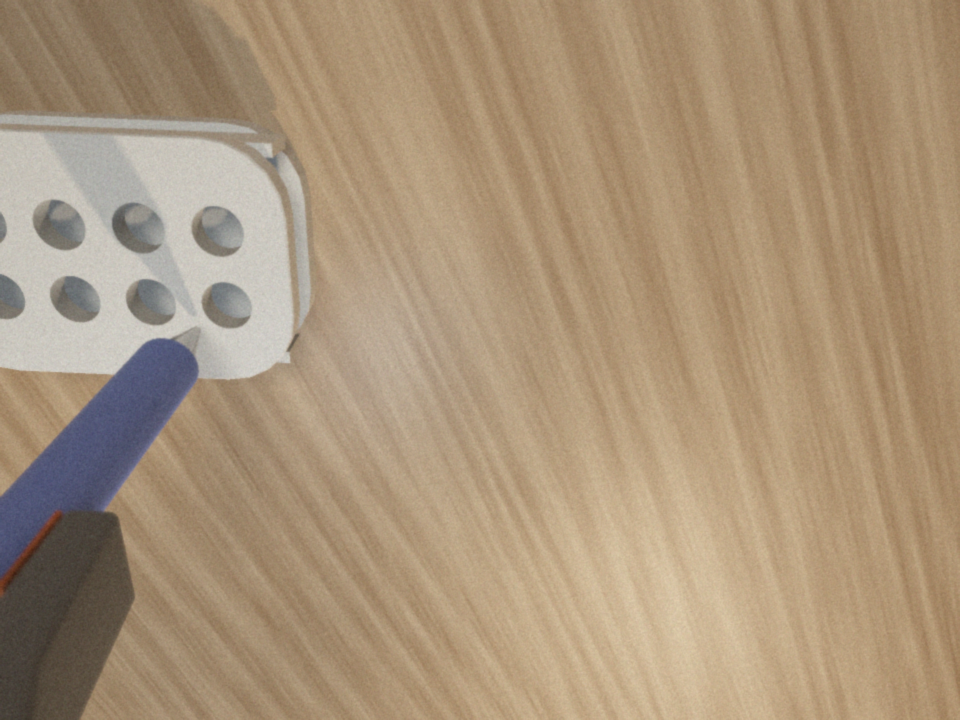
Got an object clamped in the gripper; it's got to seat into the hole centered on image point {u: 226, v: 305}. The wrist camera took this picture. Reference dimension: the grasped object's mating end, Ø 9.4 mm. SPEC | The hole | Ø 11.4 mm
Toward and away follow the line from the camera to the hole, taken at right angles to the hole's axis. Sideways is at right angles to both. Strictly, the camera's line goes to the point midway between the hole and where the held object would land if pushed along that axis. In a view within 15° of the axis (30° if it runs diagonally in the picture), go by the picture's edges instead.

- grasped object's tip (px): [196, 329]
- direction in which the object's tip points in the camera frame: [0.00, -0.44, 0.90]
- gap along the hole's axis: 2.7 mm
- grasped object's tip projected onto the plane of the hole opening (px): [201, 325]

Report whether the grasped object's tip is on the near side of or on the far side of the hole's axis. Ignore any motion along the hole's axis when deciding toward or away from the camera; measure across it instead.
far side

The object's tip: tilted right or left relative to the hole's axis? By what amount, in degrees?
left, 1°

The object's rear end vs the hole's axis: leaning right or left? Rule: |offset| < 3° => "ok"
ok

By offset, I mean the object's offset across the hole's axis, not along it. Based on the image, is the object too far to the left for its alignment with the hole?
Yes
